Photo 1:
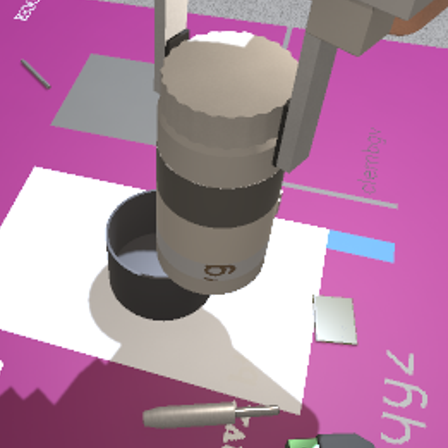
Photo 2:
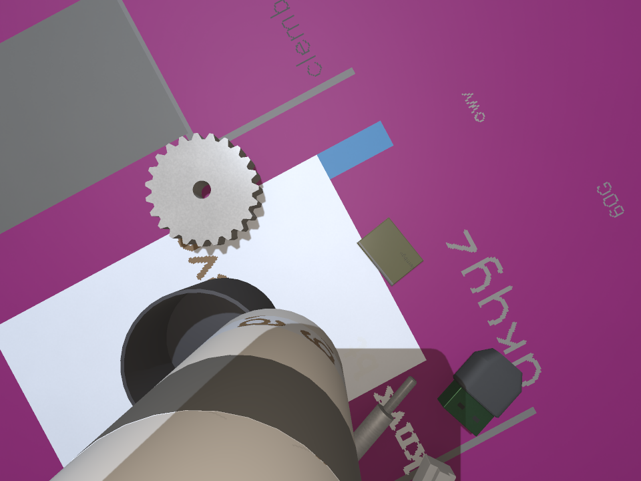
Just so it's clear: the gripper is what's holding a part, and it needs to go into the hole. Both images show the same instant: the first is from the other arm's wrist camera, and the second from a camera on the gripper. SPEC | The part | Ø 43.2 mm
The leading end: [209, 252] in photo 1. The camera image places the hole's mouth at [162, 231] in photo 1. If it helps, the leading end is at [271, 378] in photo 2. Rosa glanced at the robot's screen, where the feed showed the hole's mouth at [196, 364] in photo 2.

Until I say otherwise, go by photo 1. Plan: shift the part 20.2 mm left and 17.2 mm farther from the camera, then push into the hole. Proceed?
Yes. It's already straight, so go ahead.

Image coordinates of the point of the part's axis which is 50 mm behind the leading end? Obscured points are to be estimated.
[219, 165]

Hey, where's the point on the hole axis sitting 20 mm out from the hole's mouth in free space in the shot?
[163, 201]

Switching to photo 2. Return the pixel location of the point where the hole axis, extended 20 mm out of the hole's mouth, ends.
[169, 391]

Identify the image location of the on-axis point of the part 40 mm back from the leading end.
[240, 467]

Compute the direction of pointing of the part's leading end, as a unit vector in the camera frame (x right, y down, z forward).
[0.00, 0.00, 1.00]

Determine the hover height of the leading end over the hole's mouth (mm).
10.3 mm

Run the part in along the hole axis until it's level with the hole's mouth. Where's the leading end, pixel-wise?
[276, 366]

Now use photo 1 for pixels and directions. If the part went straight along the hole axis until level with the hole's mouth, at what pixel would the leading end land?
[208, 267]
